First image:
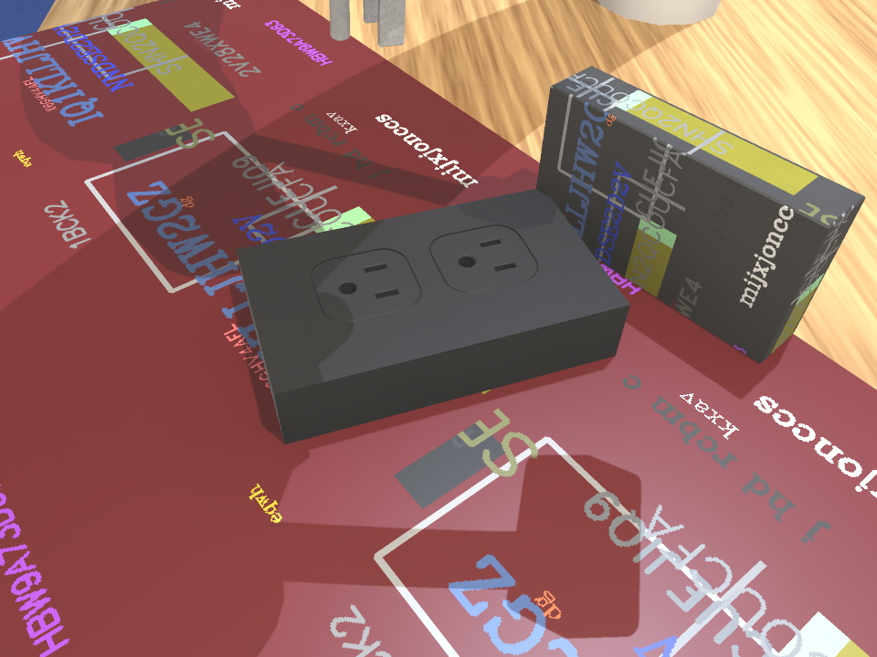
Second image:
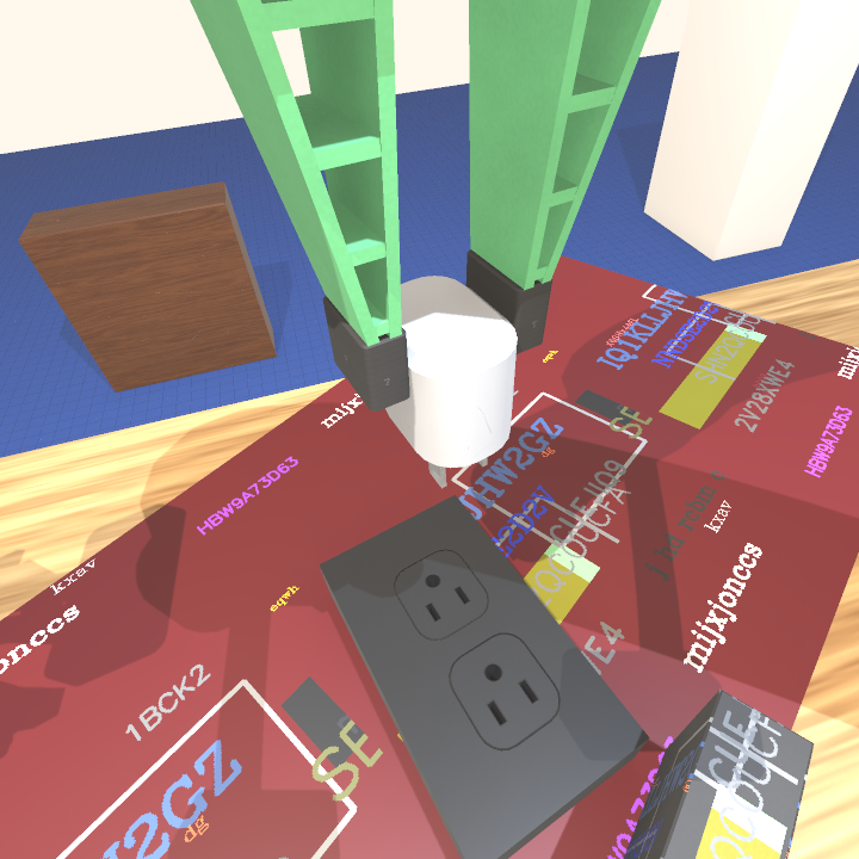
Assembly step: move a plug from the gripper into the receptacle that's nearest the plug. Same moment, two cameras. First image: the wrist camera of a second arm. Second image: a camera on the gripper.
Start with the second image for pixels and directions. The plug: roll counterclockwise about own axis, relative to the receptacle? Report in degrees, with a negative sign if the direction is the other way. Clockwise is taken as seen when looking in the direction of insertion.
0
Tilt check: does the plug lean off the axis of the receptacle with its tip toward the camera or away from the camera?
away
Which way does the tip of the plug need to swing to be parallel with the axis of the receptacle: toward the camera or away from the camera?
toward
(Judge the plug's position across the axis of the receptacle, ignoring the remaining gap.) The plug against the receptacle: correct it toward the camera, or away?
away
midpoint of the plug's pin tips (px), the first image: (363, 35)
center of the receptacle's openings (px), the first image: (365, 283)
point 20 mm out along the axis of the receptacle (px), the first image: (362, 234)
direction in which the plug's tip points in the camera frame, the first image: [-0.07, 0.68, 0.73]
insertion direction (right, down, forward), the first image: [-0.02, 0.69, 0.73]
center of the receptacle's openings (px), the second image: (440, 592)
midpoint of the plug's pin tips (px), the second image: (448, 456)
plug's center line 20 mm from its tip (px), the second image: (445, 405)
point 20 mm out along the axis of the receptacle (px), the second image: (437, 564)
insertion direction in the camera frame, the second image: [0.06, 0.70, 0.71]
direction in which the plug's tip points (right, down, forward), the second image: [0.06, 0.66, 0.75]
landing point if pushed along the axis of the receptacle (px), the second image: (456, 596)
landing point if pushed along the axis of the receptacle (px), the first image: (376, 272)
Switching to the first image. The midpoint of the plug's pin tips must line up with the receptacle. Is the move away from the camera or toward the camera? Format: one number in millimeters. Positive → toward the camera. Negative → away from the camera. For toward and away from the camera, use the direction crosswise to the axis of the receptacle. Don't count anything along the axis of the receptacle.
+5.1
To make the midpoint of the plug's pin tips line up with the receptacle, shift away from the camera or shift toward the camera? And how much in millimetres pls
5.1 mm toward
